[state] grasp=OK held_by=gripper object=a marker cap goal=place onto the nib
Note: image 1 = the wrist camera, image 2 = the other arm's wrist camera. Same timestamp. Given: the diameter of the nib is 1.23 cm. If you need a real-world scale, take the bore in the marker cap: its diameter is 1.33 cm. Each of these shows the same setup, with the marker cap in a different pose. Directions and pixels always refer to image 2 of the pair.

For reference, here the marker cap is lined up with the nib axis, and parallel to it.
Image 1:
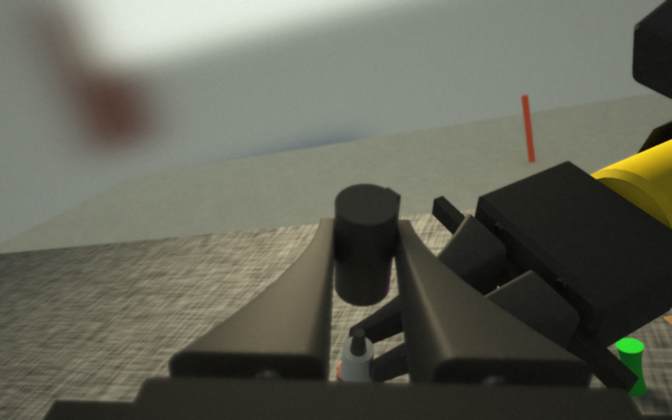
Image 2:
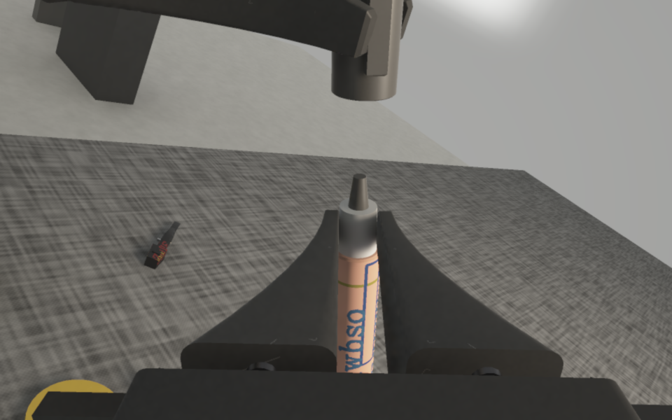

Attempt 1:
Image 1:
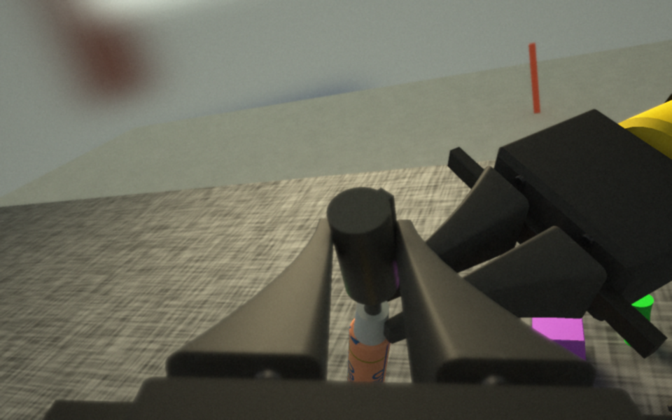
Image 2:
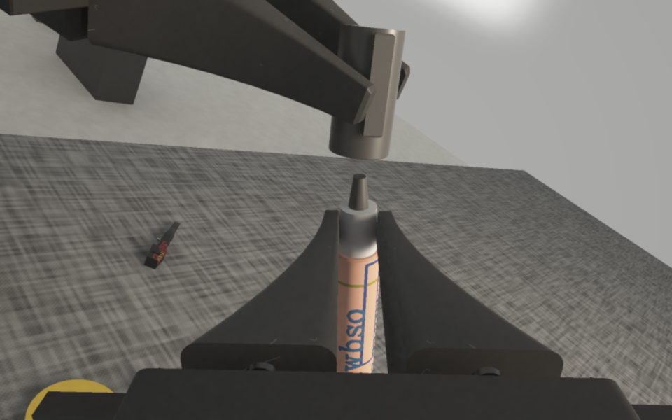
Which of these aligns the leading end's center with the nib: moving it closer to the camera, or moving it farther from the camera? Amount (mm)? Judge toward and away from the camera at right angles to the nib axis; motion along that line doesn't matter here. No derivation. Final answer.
Closer, 1.7 mm
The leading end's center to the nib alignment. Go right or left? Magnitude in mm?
Right, 0.6 mm
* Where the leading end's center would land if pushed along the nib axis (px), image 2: [357, 173]
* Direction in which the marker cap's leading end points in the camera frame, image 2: [-0.10, 0.93, 0.35]
